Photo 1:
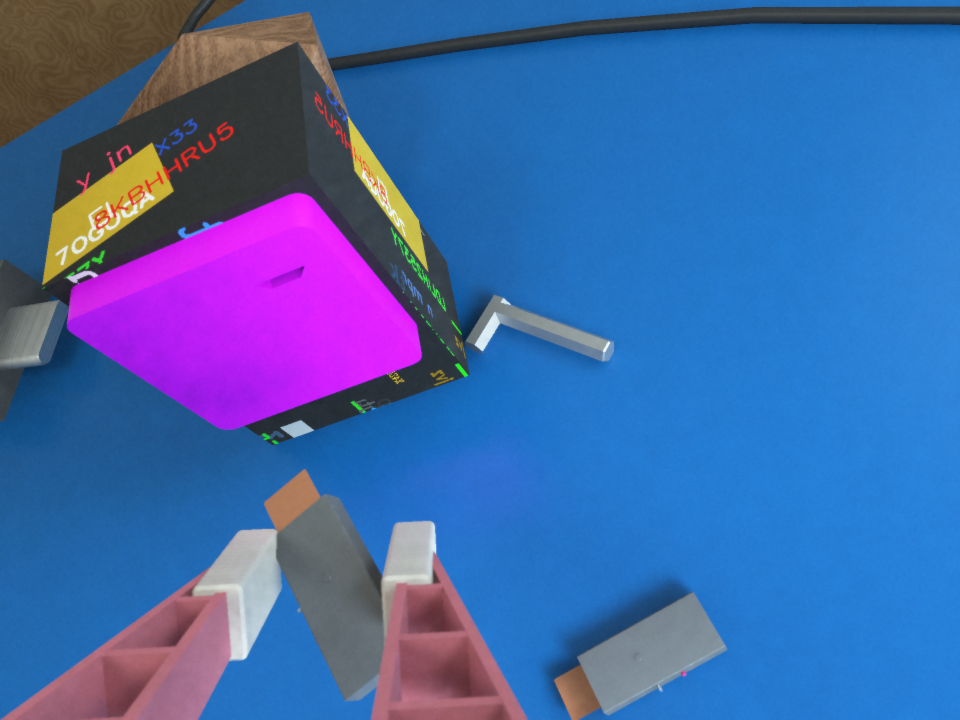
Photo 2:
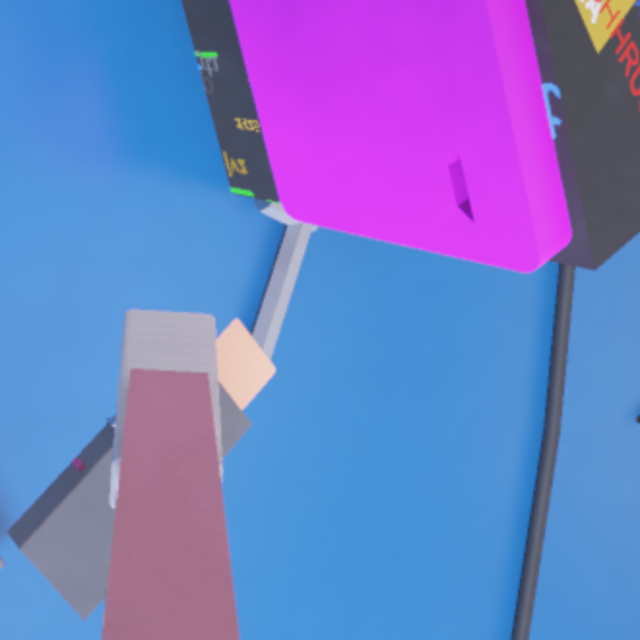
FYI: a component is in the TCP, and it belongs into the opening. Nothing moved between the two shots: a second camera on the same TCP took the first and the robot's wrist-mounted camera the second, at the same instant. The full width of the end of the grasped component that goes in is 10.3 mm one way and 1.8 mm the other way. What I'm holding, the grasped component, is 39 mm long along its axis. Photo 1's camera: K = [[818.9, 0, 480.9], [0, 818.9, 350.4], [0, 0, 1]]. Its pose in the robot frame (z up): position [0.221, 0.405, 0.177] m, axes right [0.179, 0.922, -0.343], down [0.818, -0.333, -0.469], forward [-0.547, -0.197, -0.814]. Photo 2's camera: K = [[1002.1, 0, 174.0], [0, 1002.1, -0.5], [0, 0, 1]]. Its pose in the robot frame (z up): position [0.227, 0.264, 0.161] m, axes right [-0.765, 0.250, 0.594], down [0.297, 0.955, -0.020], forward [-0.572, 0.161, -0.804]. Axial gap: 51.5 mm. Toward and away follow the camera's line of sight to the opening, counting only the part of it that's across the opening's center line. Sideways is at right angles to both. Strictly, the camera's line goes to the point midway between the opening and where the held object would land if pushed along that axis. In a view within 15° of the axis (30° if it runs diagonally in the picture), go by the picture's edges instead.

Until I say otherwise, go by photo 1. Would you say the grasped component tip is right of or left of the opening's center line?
left
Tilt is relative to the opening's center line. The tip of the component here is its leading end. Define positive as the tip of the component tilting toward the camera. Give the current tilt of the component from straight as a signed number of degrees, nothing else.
-4.9
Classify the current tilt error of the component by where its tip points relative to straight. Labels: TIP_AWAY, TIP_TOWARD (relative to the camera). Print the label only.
TIP_AWAY
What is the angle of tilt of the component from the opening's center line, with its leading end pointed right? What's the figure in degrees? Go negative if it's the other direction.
-20.5
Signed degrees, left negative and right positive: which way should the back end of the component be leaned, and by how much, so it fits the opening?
-20.5°
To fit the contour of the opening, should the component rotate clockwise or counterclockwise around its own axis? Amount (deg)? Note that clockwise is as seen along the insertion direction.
clockwise, 5.5 degrees
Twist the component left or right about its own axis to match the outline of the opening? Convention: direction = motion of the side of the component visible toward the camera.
right
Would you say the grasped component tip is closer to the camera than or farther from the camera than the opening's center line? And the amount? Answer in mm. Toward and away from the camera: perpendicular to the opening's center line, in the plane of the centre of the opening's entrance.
closer, 2.8 mm
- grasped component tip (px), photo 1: (286, 486)
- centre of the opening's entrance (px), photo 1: (282, 279)
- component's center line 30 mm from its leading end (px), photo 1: (360, 628)
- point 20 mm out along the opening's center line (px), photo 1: (287, 353)
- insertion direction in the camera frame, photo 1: [-0.18, -0.82, 0.55]
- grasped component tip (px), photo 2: (253, 342)
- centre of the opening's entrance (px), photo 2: (459, 187)
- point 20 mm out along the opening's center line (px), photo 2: (383, 238)
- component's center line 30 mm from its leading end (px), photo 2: (96, 519)
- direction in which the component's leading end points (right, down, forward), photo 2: [0.69, -0.61, 0.39]
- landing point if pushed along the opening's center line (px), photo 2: (475, 190)
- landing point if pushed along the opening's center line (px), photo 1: (275, 271)
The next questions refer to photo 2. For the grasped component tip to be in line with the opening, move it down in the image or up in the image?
up
